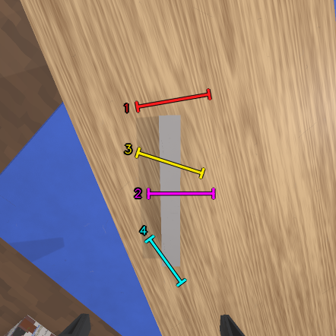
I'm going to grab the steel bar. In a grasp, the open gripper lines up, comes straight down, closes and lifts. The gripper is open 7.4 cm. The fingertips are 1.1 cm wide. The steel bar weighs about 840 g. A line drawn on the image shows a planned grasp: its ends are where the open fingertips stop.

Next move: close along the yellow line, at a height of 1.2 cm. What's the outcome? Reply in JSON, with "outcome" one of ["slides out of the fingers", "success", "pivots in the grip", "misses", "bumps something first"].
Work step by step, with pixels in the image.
Open fingertips: (137, 152) and (202, 173)
Way in: clear.
The fingers overlap it by 1.9 cm from their tips.
Width at the pads: 2.5 cm
Once gripped, the pads press on it about 15° from head-on.
Weight: about 840 g
Center of mass: (170, 194), 3.5 cm horizontally from the middle of where it's gripped
That's more twist than the pads can resist.
Answer: {"outcome": "pivots in the grip"}
